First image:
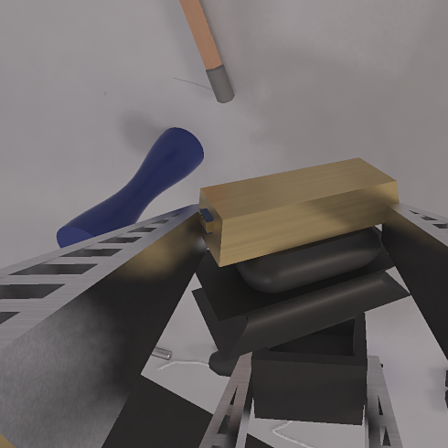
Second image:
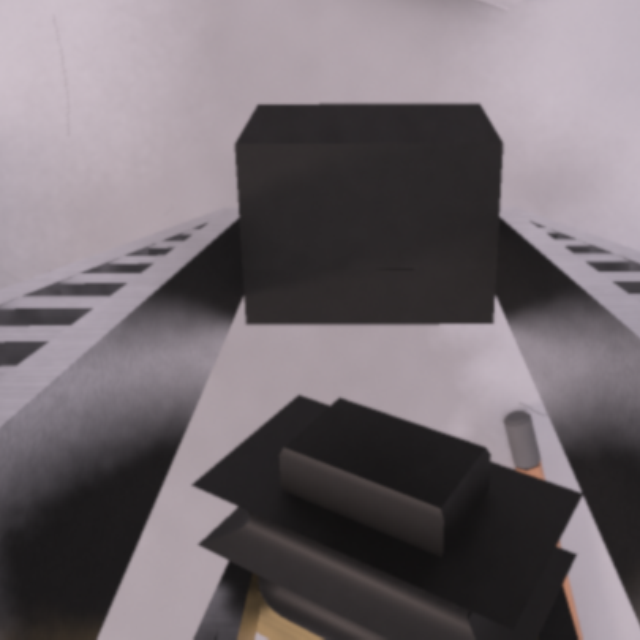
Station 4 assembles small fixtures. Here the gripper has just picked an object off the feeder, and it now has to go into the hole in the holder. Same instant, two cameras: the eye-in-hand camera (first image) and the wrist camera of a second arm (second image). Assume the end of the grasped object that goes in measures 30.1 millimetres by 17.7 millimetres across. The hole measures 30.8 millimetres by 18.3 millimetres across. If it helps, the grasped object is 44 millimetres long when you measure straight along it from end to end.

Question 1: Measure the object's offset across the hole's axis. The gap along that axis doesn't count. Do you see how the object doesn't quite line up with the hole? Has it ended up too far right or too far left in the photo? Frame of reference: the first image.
It's ended up too far left.

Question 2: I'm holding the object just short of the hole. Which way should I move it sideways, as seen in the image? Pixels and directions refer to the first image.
Right.

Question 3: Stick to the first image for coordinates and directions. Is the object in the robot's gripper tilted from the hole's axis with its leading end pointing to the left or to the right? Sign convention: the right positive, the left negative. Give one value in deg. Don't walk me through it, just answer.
0

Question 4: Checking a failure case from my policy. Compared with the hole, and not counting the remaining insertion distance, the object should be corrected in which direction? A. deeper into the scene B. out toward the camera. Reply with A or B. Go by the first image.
A

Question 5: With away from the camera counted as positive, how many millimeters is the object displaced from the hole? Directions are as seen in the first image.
-14.7 mm

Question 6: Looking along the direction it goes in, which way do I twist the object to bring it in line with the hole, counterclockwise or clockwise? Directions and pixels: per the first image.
Twist it 31° clockwise.

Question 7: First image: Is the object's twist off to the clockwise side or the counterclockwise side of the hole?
counterclockwise

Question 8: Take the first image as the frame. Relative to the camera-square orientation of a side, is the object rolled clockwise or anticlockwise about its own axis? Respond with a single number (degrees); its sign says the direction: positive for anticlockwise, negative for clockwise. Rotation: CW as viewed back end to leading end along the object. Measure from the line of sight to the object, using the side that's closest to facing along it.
26

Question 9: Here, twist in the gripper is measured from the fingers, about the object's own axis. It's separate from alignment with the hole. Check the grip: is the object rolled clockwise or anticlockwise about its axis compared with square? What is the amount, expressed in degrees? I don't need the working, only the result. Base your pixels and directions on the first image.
25 degrees anticlockwise
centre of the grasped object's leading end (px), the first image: (301, 315)
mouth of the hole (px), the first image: (311, 334)
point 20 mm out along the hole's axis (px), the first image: (312, 289)
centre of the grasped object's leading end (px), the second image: (384, 447)
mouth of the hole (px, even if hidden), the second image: (369, 288)
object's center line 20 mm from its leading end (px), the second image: (385, 543)
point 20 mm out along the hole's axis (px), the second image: (370, 388)
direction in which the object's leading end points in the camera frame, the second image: [-0.01, -0.93, -0.36]
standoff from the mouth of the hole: 21.7 mm
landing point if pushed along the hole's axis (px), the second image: (385, 329)
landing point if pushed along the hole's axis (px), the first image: (301, 366)

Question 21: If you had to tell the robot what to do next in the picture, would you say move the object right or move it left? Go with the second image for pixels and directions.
I'd say move it left.

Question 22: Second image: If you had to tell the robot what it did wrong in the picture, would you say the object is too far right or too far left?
I'd say it's too far right.
